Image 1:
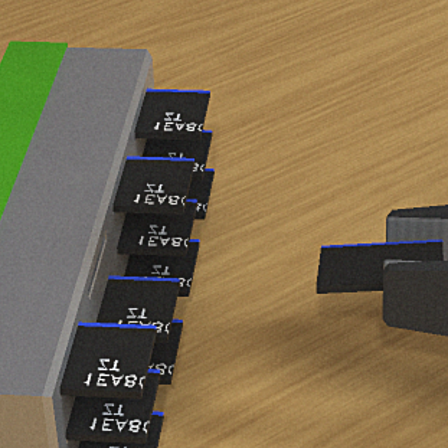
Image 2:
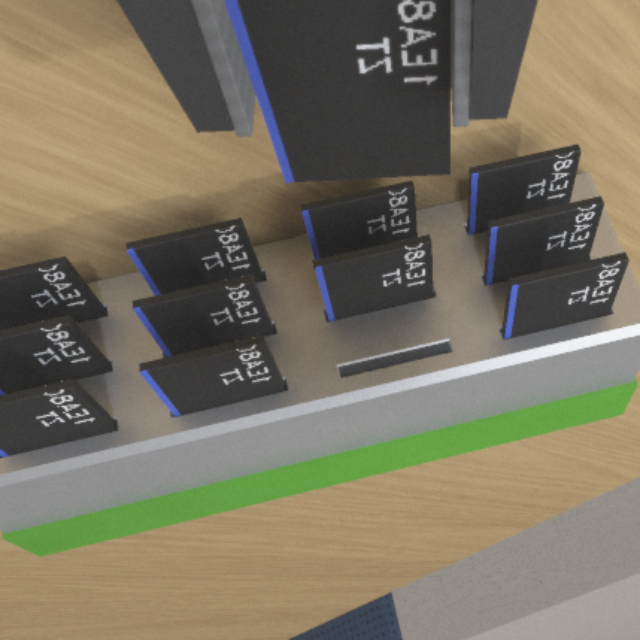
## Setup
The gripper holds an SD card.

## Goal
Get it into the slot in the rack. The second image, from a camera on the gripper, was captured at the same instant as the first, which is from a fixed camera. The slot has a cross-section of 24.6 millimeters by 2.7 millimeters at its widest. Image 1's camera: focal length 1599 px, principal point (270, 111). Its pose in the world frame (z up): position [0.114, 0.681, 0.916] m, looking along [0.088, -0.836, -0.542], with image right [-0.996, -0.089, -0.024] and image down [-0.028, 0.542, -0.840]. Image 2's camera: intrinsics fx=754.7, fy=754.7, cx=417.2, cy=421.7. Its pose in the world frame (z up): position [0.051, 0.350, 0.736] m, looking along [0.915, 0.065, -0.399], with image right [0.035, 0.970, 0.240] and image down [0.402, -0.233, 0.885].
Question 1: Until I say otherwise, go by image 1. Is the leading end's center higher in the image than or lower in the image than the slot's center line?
Higher
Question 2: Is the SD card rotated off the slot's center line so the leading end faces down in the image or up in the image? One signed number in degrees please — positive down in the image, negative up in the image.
5.0
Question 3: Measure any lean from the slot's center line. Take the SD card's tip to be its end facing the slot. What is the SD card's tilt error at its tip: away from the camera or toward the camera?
The tip is off by 1.9° away from the camera.
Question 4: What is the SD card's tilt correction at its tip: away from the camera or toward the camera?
The tip needs 1.9° toward the camera.
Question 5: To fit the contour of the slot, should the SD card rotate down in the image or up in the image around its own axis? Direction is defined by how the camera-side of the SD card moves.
Down
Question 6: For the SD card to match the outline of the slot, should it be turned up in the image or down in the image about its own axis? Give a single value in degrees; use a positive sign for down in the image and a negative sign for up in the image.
12.5
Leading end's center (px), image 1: (318, 269)
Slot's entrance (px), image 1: (97, 264)
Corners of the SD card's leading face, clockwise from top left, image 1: (321, 245), (321, 252), (316, 294), (315, 286)
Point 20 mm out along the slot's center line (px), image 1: (173, 267)
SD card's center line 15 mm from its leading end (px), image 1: (377, 266)
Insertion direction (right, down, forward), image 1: [-1.00, -0.03, 0.09]
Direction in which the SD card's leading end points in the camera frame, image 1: [-0.99, 0.06, 0.11]
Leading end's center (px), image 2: (368, 173)
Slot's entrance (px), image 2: (394, 358)
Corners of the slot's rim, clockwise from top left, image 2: (338, 366), (448, 340), (451, 350), (340, 376)
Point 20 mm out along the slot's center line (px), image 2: (388, 308)
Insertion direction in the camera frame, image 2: [0.04, 0.40, 0.91]
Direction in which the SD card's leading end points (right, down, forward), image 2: [0.04, 0.32, 0.95]
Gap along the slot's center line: 0.0577 m
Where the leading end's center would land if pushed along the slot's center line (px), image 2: (393, 361)
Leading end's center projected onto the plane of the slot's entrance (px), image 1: (97, 261)
